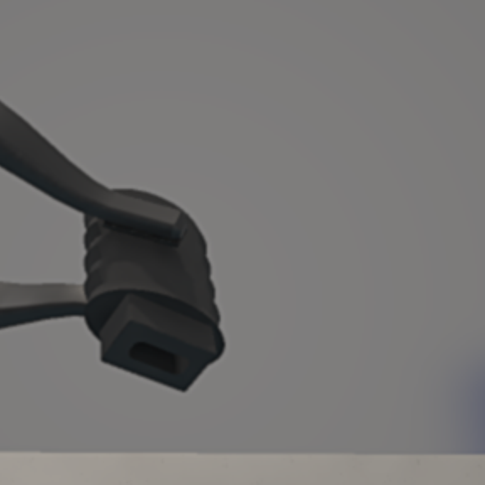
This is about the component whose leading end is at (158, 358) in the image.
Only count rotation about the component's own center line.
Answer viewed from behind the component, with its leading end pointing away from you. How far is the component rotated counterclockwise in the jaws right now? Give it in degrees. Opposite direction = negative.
+24
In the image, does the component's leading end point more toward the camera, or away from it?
toward
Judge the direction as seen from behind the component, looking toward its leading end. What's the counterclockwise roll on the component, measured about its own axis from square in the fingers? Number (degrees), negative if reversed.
+24
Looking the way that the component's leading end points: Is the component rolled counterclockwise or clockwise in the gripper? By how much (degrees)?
counterclockwise, 24 deg
